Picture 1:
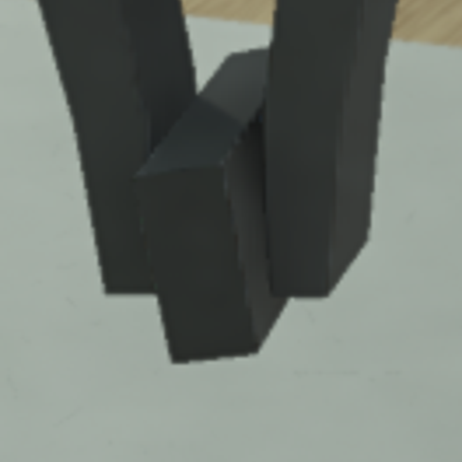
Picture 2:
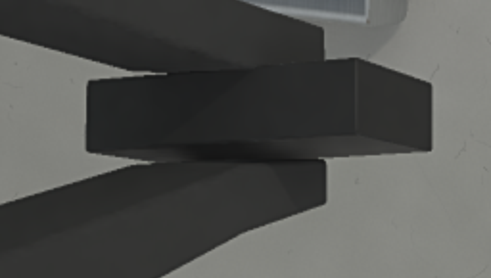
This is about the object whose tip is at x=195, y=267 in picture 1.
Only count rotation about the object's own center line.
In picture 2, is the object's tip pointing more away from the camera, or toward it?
Away

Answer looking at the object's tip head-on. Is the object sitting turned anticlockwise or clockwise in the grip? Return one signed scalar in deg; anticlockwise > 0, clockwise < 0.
+8

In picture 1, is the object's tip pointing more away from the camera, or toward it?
Toward
